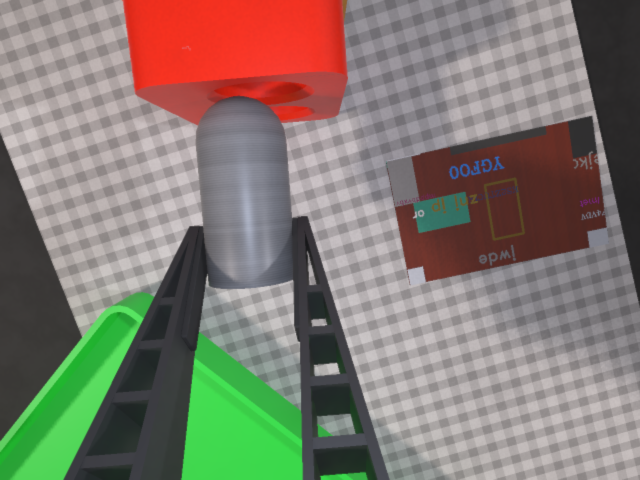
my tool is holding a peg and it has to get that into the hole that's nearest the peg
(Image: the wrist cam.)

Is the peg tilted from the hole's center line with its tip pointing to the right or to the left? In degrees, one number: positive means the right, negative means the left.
+1
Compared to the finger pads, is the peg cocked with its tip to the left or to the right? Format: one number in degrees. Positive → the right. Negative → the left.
+1
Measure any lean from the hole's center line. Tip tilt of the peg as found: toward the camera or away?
As found, the tip is tilted 2° away from the camera.
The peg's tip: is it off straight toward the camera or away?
Away, by 2°.
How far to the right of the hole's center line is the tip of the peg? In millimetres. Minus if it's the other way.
-6
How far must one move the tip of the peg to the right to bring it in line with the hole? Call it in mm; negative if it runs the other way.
+6
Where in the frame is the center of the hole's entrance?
(261,95)
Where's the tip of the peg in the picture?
(238,98)
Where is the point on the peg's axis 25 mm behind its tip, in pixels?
(245,188)
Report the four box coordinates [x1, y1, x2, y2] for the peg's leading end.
[229, 95, 247, 100]
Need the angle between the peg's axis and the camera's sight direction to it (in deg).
76
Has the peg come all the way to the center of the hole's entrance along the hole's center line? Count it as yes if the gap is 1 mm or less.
yes
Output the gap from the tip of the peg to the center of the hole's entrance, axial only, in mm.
0
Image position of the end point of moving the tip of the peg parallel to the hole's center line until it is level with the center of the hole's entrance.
(238,97)
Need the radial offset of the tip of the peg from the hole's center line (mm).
7
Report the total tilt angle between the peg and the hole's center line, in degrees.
2
